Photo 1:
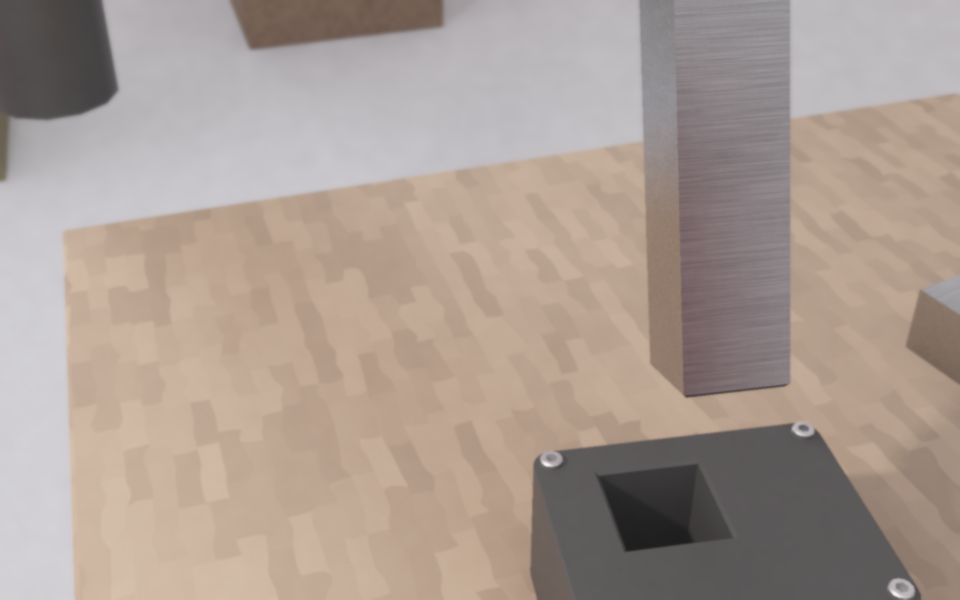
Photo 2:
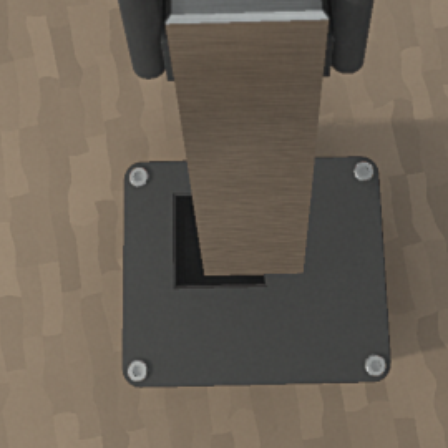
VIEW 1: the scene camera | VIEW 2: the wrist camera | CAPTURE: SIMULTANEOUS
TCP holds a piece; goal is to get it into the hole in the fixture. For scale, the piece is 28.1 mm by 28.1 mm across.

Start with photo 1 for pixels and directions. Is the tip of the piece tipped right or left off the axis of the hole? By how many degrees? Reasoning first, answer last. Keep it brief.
Tip at (717, 377)
50 mm back along its center line: (714, 189)
If it were straight, that would be at (741, 212)
The difference has a component of 29.0 px left
At about 4.14 px/mm, that's 29.0 / 4.14 = 7.0 mm
Its tail end leans asin(7.0 / 50) = 8° that way, so its tip points right
=> 8° right
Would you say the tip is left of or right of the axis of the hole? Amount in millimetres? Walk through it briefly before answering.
Tip at (717, 377), hole at (664, 503)
Gap along the axis ≈ 42.7 mm
Pushed straight in, it lands at (700, 495)
Its miss has a component of 35.4 px right
Scale that way ≈ 3.59 px/mm
Offset = 35.4 / 3.59 = 9.9 mm
=> 9.9 mm right
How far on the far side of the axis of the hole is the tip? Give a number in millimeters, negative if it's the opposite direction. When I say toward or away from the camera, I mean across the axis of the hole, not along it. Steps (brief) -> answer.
Tip at (717, 377), hole at (664, 503)
Gap along the axis ≈ 42.7 mm
Pushed straight in, it lands at (700, 495)
Its miss has a component of 13.6 px away from the camera
Scale that way ≈ 2.45 px/mm
Offset = 13.6 / 2.45 = 5.6 mm
=> 5.6
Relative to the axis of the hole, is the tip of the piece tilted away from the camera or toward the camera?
Toward
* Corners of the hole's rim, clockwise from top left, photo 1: (598, 473), (698, 461), (733, 535), (626, 549)
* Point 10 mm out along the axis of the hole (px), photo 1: (667, 477)
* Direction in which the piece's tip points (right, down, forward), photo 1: [0.06, 0.97, 0.23]
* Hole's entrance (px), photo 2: (219, 239)
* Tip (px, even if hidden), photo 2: (252, 229)
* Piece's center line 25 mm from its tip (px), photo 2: (251, 193)
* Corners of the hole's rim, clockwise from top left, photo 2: (175, 195), (262, 193), (265, 283), (176, 286)
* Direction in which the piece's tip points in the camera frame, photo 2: [0.02, 0.58, 0.82]
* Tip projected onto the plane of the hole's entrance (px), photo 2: (252, 234)
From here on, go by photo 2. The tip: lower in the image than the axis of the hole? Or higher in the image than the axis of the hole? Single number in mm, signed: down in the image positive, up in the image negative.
-1.5
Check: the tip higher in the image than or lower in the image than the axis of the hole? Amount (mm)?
1.5 mm higher
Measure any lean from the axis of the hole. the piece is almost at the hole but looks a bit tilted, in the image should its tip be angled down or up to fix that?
its tip should be angled up.
